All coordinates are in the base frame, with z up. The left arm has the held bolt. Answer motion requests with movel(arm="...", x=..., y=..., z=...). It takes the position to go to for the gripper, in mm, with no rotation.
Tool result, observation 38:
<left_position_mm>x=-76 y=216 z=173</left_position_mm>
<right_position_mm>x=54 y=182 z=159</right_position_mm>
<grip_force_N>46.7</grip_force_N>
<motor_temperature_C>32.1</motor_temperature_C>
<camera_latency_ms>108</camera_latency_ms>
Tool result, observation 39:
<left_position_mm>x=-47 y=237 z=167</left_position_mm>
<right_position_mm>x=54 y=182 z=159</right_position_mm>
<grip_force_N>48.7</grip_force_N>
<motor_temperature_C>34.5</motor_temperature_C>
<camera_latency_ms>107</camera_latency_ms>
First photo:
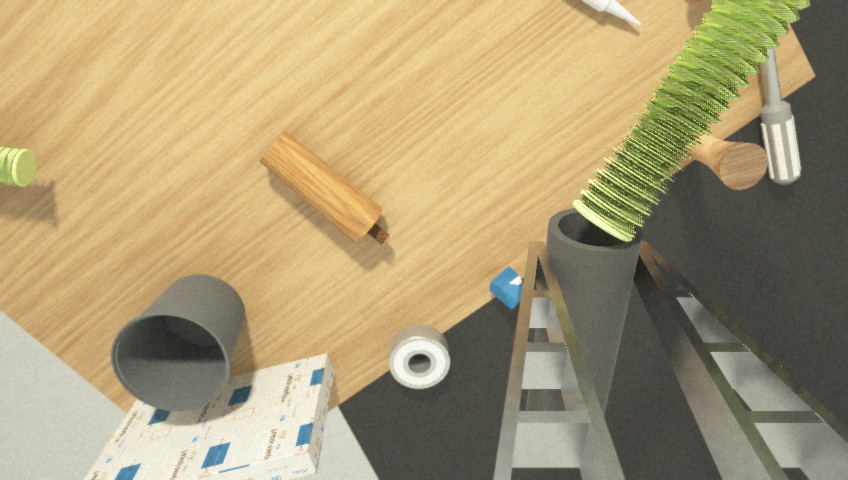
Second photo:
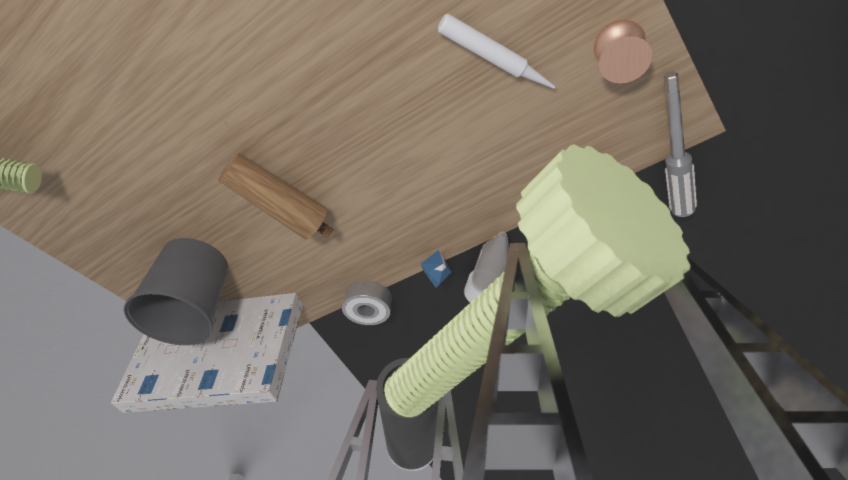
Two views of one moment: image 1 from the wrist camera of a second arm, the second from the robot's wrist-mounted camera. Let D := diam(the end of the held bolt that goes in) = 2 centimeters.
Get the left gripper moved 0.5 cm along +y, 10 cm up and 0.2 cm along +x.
movel(arm="left", x=-45, y=242, z=267)
